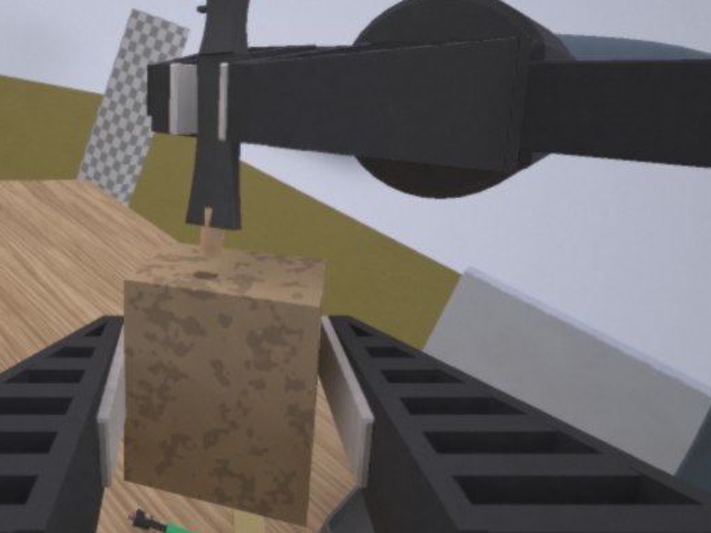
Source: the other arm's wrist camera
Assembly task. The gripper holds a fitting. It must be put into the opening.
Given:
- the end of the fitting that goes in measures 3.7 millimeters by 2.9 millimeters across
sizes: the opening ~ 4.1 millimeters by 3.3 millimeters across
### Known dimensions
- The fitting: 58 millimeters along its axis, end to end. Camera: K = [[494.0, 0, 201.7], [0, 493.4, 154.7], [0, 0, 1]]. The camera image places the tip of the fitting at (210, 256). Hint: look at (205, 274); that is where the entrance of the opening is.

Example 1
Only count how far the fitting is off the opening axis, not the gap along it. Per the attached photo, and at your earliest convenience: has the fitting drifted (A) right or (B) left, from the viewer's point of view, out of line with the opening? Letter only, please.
A
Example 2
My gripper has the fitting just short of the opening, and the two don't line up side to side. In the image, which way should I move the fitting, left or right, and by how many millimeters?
Left, 0.8 mm
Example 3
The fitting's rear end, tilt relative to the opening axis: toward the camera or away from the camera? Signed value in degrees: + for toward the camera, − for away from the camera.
-9
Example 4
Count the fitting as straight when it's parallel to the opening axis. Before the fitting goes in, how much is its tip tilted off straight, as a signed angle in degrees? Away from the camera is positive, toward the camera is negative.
-9°
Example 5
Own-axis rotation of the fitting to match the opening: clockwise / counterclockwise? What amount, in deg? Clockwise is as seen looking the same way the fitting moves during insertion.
Can't tell exactly from this view: somewhere between 6 deg clockwise and 23 deg counterclockwise. A closer look or another angle would help.
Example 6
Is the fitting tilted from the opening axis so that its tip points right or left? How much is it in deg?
2 deg left
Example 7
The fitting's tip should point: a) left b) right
b
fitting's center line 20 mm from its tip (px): (218, 135)
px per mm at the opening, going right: 6.0
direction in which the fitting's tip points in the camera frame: [-0.07, 1.00, -0.02]
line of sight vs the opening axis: 68 deg
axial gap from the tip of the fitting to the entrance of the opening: 3.6 mm
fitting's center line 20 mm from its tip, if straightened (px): (213, 135)
